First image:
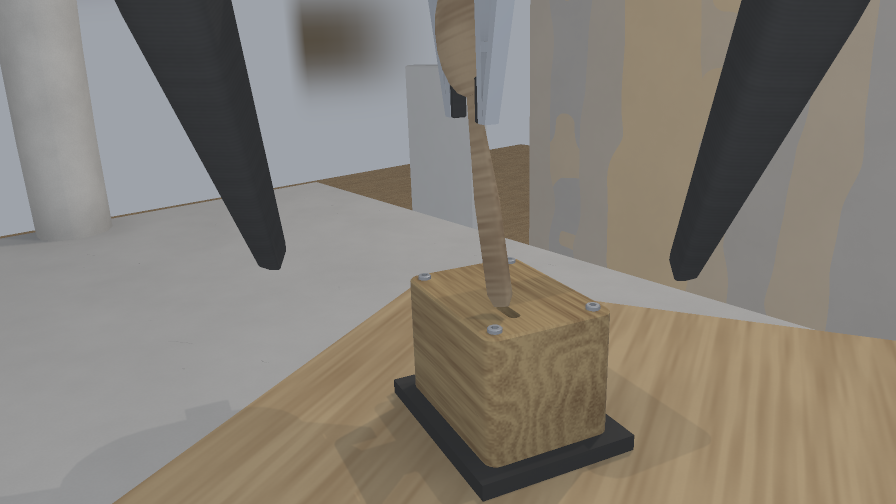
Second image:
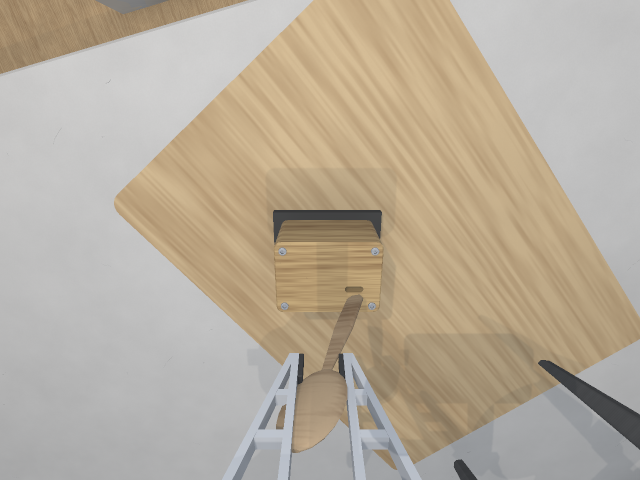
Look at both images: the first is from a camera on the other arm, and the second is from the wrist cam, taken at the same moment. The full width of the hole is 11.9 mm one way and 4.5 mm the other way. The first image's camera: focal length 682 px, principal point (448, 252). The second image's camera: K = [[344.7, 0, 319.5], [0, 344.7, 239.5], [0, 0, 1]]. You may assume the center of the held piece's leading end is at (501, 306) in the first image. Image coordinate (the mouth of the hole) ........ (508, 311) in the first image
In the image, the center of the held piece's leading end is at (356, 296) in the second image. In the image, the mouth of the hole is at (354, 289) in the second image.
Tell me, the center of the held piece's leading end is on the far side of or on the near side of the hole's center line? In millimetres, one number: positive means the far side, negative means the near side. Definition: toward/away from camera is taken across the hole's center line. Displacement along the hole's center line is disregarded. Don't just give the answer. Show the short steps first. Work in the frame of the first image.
The first image: leading end at (501, 306), hole at (508, 311)
The second image: leading end at (356, 296), hole at (354, 289)
Let g be the gap along the axis, d the offset away from the first image's camera, and s the offset to the right in the first image
s ≈ -2.3 mm
In the first image it looks 1.8 mm out along the axis: 0.92 g + 0.39 d = 1.8
In the second image it looks 4.6 mm out along the axis: 0.48 g - 0.58 d - 0.66 s = 4.6
Solving: g = 3.1 mm, d = -2.7 mm
Final answer: -2.7
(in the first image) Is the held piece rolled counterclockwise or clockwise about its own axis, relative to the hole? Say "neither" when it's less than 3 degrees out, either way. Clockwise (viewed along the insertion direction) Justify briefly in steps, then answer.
Across its leading end, its midline runs from (494, 306) to (508, 306)
Matched to the hole, that would run from (496, 305) to (505, 306)
So it's rolled about 18° counterclockwise
Final answer: Counterclockwise
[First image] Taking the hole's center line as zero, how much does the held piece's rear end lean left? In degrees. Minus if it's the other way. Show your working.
Leading end at (501, 306)
50 mm back along its center line: (481, 159)
If it were straight, that would be at (500, 160)
The difference has a component of 19.6 px left
At about 3.07 px/mm, that's 19.6 / 3.07 = 6.4 mm
Its rear end leans asin(6.4 / 50) = 7° that way, so its leading end points right
Final answer: 7
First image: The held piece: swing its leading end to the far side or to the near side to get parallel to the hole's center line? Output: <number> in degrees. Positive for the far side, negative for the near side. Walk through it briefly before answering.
If it were straight, the held piece would be seen about 67° from end-on
It's seen about 82° from end-on
Its rear end leans 82 - 67 = 15° to the far side, so its leading end points to the near side
Final answer: 15
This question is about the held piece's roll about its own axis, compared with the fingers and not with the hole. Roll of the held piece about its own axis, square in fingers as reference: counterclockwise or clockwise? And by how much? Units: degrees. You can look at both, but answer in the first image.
Counterclockwise, 18 degrees
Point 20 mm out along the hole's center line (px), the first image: (507, 256)
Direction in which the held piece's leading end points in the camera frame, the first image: [0.14, 0.99, 0.05]
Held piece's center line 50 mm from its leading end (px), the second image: (337, 342)
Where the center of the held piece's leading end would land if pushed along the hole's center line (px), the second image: (355, 294)
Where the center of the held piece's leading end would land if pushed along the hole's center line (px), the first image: (501, 314)
